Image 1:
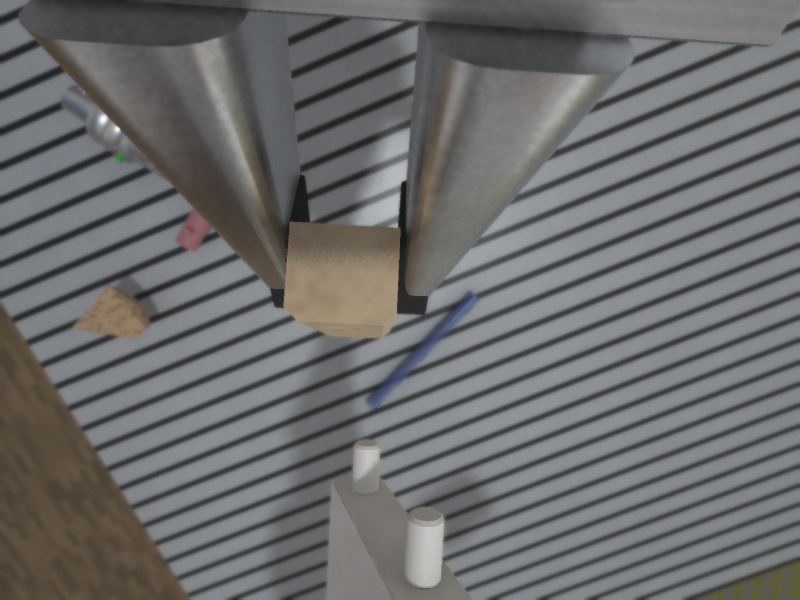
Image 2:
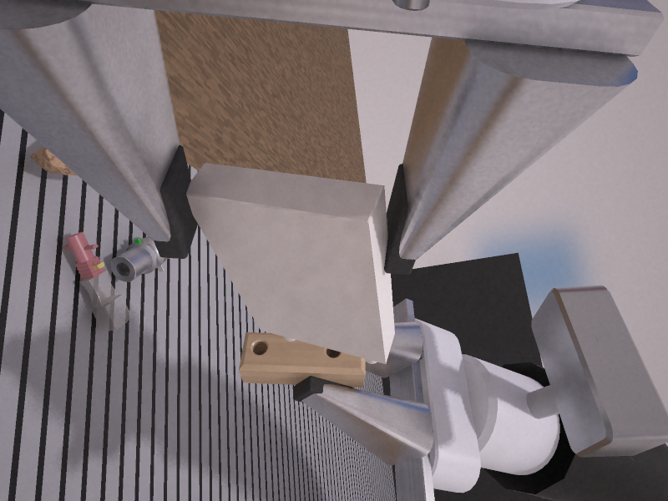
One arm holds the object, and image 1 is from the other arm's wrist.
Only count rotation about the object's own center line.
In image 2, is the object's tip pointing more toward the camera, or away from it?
away
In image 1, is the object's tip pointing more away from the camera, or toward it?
toward
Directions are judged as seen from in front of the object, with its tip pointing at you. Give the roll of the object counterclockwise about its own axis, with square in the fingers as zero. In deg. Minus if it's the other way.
18
